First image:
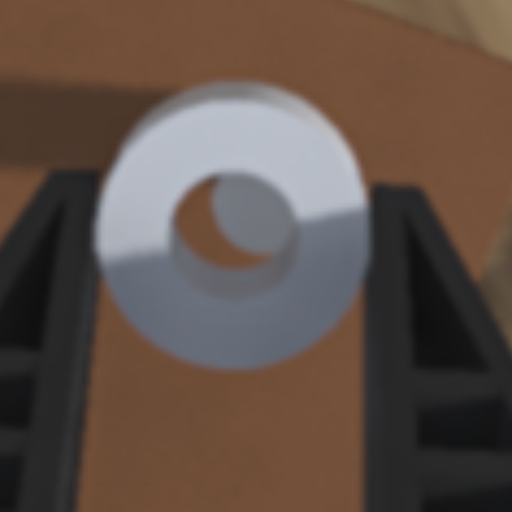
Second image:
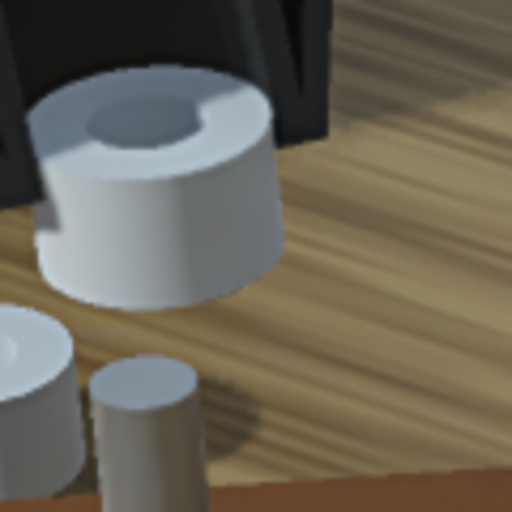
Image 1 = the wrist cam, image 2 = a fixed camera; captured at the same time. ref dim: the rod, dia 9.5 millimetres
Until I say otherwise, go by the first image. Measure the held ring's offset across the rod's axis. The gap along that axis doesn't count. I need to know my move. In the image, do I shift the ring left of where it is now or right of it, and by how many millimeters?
Right of it, 2.5 mm
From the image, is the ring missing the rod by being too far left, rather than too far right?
Yes
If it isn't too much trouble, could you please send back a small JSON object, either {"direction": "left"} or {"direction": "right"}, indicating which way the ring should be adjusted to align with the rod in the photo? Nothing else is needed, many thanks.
{"direction": "right"}
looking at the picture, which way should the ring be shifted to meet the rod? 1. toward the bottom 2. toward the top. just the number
1
